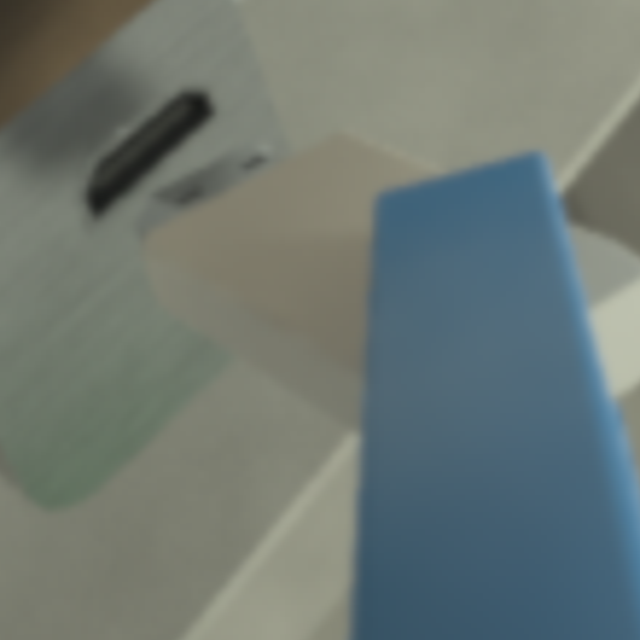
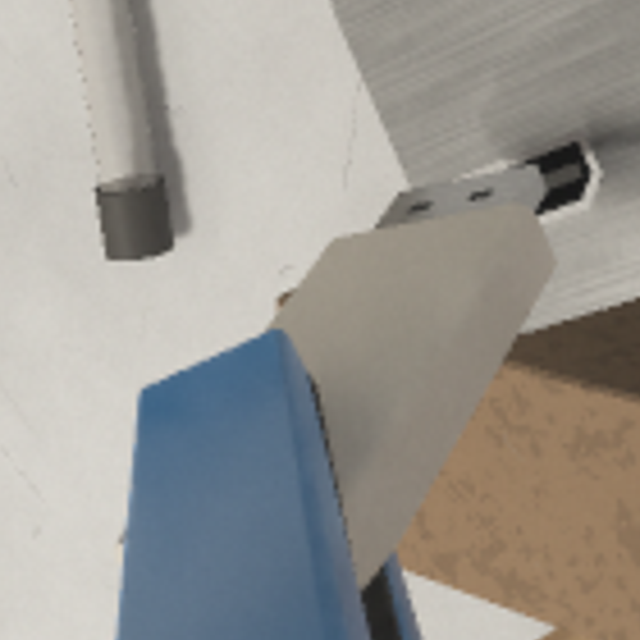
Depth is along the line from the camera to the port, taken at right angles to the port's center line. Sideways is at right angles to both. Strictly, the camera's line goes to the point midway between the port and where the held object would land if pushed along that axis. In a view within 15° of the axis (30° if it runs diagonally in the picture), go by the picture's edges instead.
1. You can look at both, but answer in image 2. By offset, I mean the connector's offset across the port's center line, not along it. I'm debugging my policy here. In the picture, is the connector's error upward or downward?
Upward
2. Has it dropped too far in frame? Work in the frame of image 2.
No
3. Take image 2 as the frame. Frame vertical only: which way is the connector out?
Toward the top
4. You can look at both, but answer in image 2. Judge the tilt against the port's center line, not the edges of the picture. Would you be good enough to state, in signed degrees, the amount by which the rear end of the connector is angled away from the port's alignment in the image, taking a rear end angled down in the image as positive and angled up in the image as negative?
+19°
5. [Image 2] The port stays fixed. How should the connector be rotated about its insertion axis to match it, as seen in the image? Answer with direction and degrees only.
counterclockwise 11 degrees
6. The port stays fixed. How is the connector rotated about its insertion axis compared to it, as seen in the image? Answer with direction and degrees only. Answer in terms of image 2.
clockwise 11 degrees
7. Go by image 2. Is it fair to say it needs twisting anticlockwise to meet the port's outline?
Yes
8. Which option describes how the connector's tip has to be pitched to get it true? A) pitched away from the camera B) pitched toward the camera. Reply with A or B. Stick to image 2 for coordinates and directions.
B
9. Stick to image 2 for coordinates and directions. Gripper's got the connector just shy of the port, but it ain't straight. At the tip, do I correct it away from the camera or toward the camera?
Toward
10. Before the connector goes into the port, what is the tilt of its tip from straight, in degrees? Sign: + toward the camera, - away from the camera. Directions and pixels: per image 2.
-6°
